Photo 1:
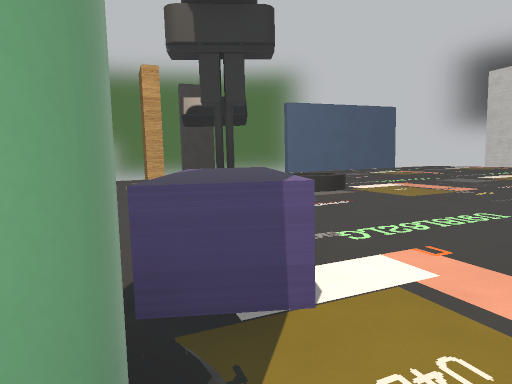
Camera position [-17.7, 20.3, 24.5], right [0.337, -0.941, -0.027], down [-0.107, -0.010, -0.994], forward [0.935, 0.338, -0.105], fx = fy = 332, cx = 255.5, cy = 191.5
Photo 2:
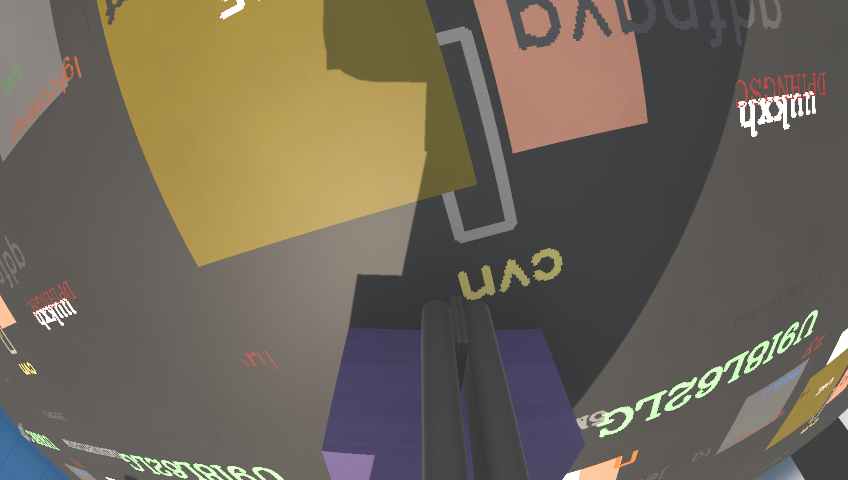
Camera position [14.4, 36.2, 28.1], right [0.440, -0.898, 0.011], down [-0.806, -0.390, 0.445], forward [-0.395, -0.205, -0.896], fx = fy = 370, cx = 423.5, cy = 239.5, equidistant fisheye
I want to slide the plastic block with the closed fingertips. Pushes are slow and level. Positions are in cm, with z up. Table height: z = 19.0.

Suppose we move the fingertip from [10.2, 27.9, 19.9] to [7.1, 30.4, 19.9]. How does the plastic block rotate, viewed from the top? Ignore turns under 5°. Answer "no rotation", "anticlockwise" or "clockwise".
anticlockwise
